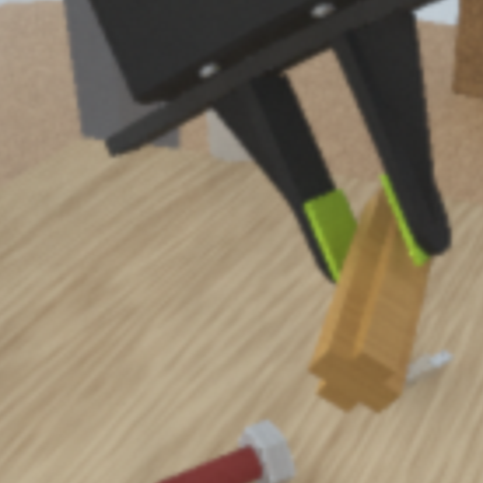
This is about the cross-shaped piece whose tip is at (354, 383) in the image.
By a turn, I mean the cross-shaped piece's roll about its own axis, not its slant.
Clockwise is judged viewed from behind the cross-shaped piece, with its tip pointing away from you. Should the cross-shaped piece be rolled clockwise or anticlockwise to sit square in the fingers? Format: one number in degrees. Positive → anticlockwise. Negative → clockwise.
26.0

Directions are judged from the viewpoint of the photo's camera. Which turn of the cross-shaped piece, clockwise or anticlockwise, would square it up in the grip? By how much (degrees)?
Clockwise, 26.0 degrees
